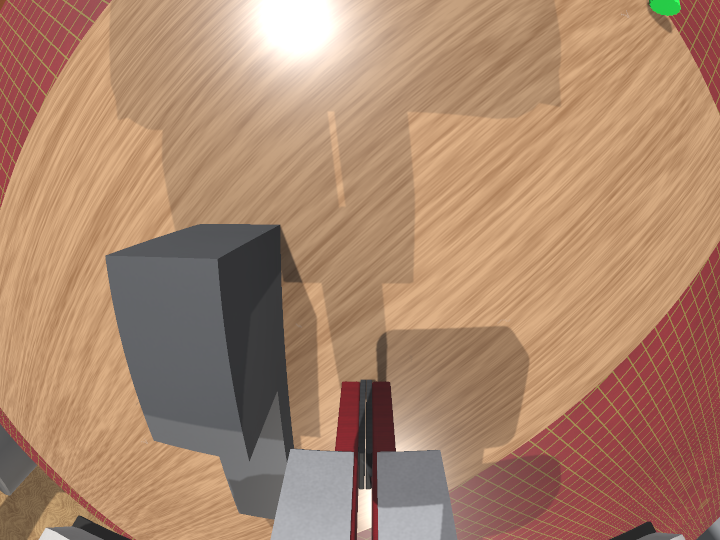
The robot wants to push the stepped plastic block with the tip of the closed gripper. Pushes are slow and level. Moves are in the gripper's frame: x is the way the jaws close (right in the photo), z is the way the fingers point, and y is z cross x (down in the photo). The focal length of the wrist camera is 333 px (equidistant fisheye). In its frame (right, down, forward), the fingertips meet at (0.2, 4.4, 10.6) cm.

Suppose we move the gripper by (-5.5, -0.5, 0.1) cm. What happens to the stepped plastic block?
It slides, and turns clockwise by about 30° (seen from above).

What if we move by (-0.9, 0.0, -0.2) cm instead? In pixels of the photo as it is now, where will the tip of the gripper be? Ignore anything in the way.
(338, 402)

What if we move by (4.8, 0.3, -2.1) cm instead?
(518, 443)

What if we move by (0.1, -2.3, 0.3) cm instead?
(369, 339)
